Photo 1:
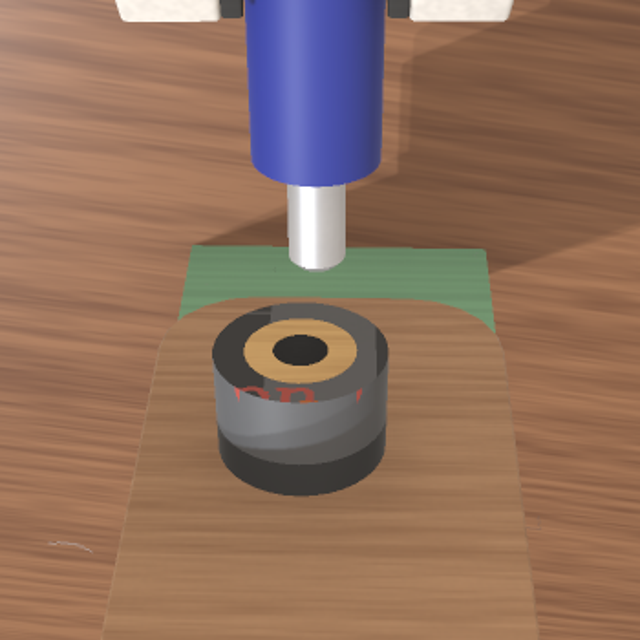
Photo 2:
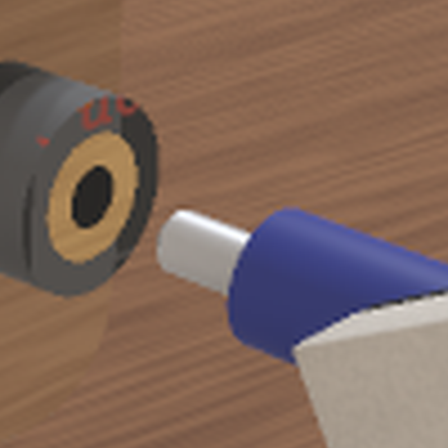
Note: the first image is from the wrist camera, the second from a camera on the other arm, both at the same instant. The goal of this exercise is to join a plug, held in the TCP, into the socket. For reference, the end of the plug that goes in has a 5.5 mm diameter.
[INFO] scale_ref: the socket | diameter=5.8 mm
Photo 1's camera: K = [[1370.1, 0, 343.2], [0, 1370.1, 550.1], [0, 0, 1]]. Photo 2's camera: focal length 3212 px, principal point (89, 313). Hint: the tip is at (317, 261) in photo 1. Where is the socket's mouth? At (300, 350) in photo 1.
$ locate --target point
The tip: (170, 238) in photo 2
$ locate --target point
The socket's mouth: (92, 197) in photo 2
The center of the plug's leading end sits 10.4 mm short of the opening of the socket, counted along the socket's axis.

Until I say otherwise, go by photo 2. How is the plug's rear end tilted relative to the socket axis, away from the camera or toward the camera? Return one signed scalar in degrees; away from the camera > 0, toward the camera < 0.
0
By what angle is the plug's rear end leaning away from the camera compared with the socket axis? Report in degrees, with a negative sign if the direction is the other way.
0
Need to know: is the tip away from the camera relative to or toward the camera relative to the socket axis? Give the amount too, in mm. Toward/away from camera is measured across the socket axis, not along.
1.5 mm toward
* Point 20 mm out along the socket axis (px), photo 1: (297, 171)
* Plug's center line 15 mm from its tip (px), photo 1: (316, 115)
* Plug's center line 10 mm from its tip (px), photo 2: (263, 274)
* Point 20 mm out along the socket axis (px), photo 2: (273, 264)
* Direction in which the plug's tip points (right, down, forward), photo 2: [-0.75, -0.31, 0.58]
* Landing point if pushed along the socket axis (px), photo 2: (78, 203)
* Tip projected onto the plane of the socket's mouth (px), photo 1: (317, 350)
